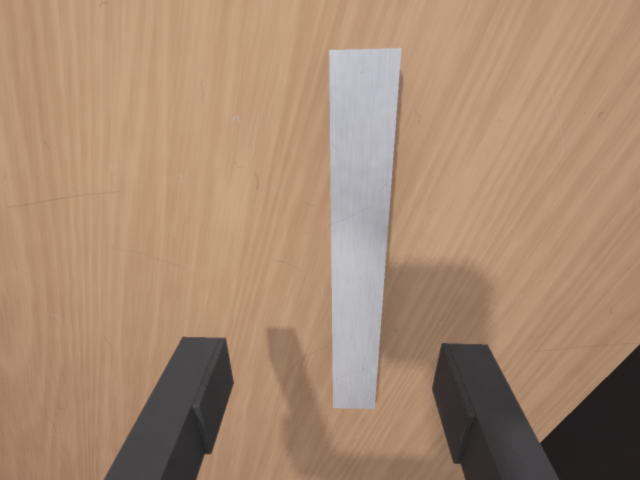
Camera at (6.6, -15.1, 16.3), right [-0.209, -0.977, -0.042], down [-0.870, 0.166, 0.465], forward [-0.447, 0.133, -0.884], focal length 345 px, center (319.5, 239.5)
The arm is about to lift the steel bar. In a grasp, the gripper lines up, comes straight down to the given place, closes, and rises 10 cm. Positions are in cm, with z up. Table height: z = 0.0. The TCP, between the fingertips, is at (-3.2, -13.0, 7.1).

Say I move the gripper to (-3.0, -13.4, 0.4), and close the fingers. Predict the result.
It's held firmly, and lifts cleanly.

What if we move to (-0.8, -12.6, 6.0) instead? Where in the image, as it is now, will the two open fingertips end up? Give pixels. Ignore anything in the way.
(206, 293) and (412, 297)

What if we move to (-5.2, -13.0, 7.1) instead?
(246, 395) and (438, 401)

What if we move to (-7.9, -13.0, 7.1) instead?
(265, 438) and (442, 444)

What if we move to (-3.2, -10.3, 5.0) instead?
(184, 331) and (358, 335)

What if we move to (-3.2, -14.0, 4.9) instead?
(266, 318) and (447, 322)

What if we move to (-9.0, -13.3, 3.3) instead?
(289, 383) and (430, 387)

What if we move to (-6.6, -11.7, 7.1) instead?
(227, 422) and (408, 428)

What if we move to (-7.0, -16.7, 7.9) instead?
(346, 436) and (547, 443)
